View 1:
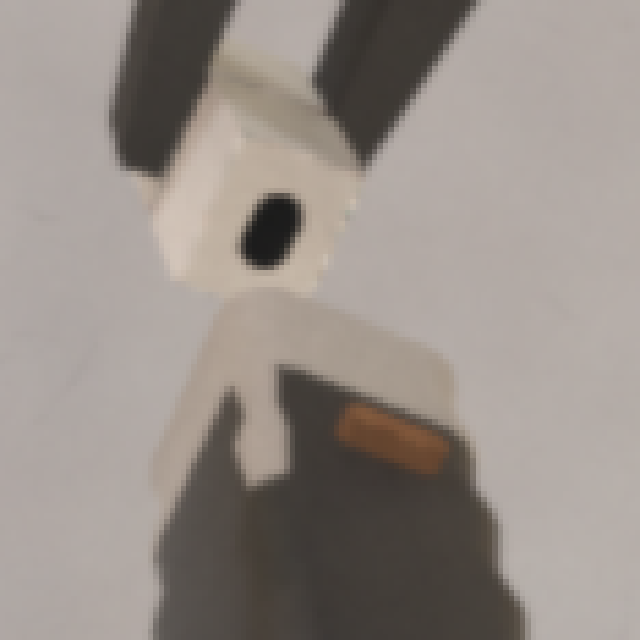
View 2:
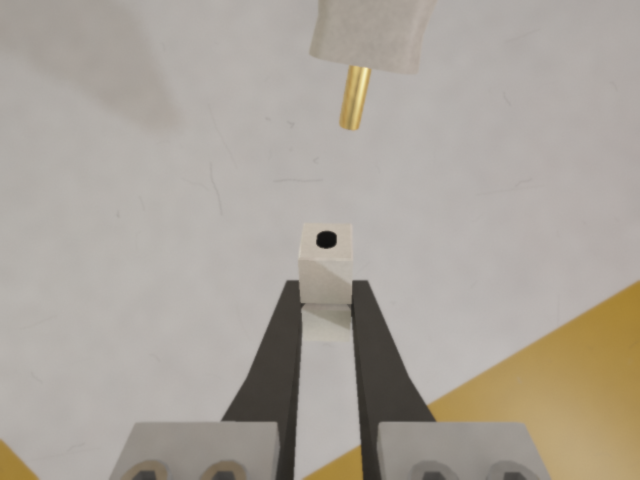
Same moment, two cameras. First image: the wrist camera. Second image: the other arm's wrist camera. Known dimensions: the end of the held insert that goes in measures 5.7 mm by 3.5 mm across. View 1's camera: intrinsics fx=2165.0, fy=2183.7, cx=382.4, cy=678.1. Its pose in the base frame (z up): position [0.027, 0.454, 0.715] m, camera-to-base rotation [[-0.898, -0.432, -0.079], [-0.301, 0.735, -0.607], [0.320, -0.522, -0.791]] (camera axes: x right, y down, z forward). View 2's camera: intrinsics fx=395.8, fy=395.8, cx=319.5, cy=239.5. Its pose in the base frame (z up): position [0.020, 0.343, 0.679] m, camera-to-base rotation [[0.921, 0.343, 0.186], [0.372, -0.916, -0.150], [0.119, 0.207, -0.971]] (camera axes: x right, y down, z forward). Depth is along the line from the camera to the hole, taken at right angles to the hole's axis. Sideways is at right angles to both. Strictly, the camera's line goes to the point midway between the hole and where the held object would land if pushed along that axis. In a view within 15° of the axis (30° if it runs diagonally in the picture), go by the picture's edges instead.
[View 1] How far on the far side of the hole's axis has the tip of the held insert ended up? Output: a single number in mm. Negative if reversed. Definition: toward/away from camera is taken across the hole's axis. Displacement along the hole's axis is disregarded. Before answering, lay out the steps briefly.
View 1: tip at (292, 362), hole at (271, 232)
View 2: tip at (349, 124), hole at (326, 239)
Let g be the gap along the axis, d the offset away from view 1's camera, and s the offset to the right in view 1
s ≈ -2.6 mm
In view 1 it looks 8.1 mm out along the axis: 0.45 g + 0.89 d + 0.02 s = 8.1
In view 2 it looks 19.4 mm out along the axis: 0.81 g + 0.42 d - 0.41 s = 19.4
Solving: g = 24.2 mm, d = -3.1 mm
Answer: -3.1
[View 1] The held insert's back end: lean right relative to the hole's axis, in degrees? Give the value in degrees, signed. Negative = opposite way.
-6
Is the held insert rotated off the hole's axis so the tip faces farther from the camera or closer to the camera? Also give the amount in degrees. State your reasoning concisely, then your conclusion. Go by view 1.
Tip at (292, 362)
30 mm back along its center line: (325, 585)
If it were straight, that would be at (405, 613)
The difference has a component of 55.7 px closer to the camera
At about 14.69 px/mm, that's 55.7 / 14.69 = 3.8 mm
Its back end leans asin(3.8 / 30) = 7° that way, so its tip points farther from the camera
Answer: Farther, 7 degrees
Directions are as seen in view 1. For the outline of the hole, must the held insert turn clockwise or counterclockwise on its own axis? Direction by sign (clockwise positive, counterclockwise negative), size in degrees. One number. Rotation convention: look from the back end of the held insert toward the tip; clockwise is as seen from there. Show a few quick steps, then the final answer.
Across its tip, its midline runs from (268, 353) to (315, 372)
Matched to the hole, that would run from (268, 353) to (315, 372)
So it's rolled about 0°
Answer: 0
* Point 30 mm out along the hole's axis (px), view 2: (324, 88)
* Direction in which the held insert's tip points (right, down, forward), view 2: [-0.15, 0.79, 0.59]
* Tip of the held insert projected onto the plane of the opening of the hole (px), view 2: (346, 240)
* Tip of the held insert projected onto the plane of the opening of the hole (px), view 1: (224, 212)
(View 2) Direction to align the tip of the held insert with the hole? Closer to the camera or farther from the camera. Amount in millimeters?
Farther, 0.3 mm
